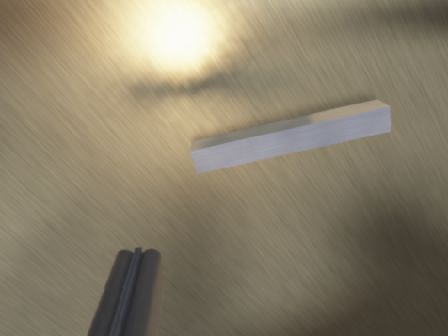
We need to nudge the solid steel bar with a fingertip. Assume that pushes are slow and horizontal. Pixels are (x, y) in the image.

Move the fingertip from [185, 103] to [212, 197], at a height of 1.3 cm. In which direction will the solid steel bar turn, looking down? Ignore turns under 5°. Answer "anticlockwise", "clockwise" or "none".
anticlockwise
